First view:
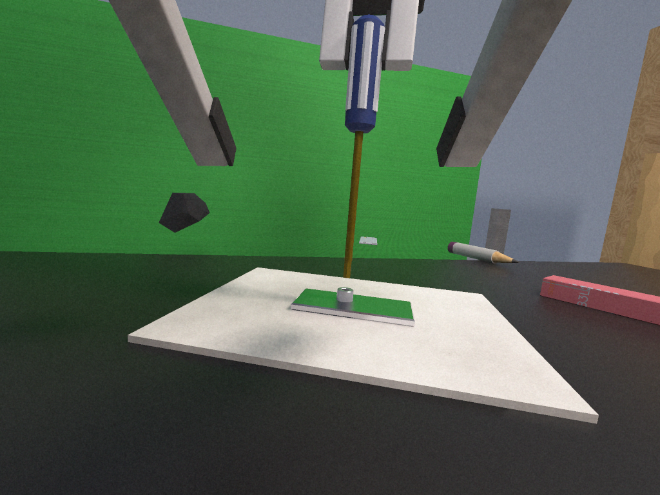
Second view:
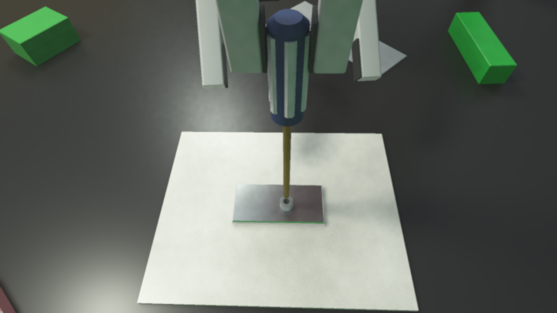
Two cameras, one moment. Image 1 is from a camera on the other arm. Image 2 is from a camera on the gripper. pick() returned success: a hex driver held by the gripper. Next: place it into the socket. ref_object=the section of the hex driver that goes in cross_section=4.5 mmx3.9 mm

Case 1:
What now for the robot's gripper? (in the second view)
It's lined up and straight, so slide it straight in.
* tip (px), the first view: (346, 277)
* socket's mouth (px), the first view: (345, 289)
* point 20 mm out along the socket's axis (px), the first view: (348, 256)
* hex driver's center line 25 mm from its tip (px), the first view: (350, 235)
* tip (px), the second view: (286, 196)
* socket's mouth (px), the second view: (286, 201)
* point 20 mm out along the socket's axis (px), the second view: (286, 187)
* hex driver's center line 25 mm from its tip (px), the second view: (286, 177)
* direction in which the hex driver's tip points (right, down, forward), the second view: [0.02, 0.59, 0.81]
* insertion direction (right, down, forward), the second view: [0.02, 0.59, 0.81]
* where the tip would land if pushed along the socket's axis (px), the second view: (286, 201)
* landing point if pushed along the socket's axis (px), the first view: (345, 289)
